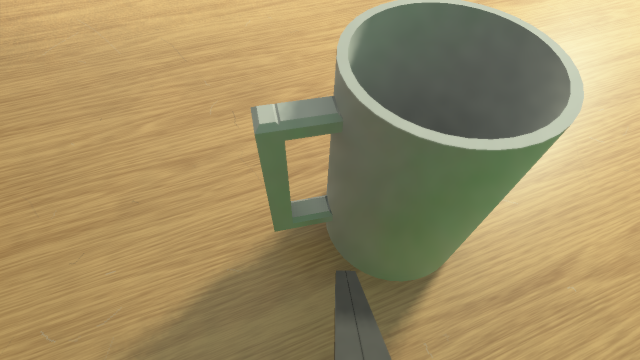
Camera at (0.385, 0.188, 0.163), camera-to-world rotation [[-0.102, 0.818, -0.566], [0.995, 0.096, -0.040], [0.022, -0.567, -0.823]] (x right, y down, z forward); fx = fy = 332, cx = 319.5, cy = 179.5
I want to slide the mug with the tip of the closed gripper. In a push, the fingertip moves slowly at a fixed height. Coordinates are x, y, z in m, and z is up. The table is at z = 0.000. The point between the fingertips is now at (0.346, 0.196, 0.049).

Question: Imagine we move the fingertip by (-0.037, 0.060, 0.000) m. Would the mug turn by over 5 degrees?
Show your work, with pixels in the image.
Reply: The push goes from (344, 277) to (496, 202).
In the image, it goes mostly right.
The center of mass is at (396, 171). Projected to the push's height, it's at (398, 165).
The push's line passes below the center of mass.
Pushing right, below the center of mass, turns it counterclockwise.
Answer: Yes

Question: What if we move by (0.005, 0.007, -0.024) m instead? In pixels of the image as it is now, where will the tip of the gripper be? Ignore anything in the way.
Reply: (357, 310)

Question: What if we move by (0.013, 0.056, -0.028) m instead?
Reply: (479, 349)

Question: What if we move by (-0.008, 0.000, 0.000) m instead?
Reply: (346, 254)

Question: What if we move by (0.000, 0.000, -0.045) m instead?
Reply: (336, 310)
